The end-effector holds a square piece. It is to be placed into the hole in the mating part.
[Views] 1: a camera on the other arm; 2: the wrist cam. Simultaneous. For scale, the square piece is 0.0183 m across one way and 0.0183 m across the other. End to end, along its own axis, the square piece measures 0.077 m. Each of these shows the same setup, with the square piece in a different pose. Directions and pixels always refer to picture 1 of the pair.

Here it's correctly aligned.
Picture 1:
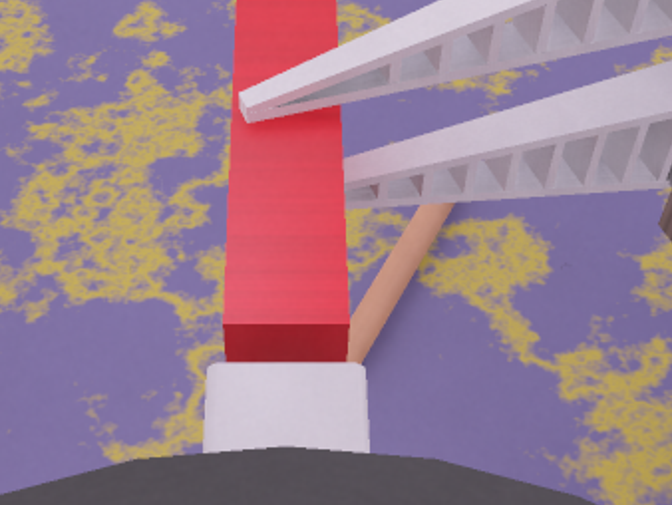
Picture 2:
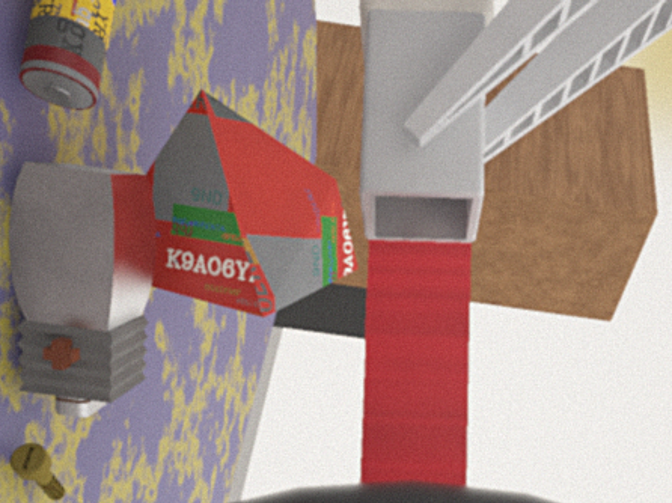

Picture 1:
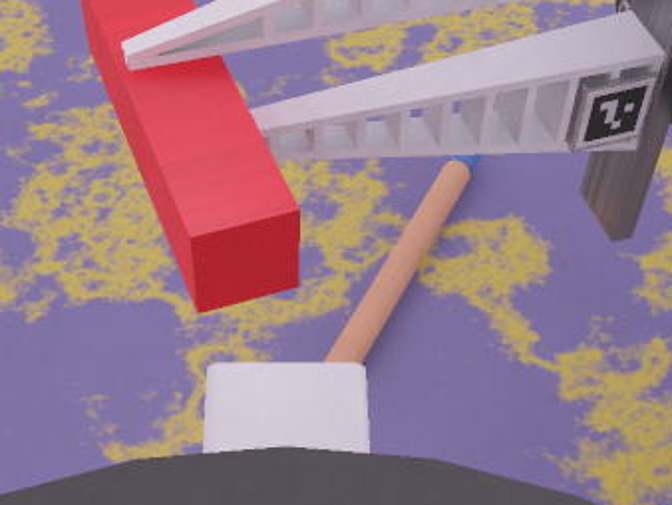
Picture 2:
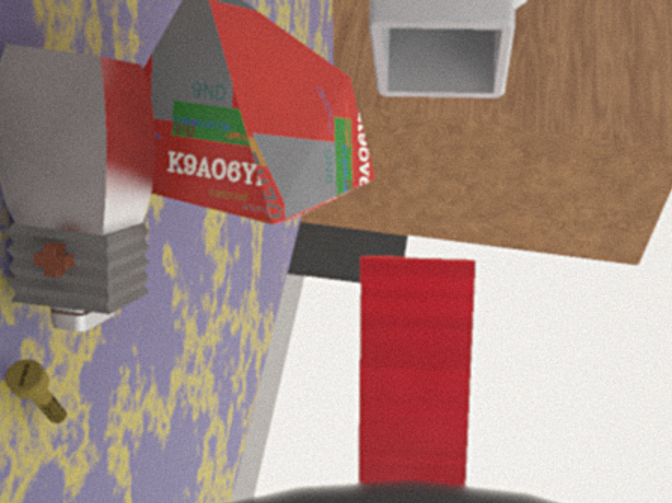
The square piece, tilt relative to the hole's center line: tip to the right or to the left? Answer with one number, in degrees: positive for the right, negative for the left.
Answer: 20

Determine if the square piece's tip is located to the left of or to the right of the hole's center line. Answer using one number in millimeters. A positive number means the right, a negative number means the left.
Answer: -6.4

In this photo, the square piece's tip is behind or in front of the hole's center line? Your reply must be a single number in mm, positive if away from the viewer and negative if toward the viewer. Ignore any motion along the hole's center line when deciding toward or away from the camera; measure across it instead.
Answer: 2.9
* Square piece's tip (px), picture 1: (247,263)
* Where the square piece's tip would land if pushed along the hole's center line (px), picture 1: (243,418)
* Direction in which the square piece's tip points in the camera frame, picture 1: [0.34, 0.78, -0.53]
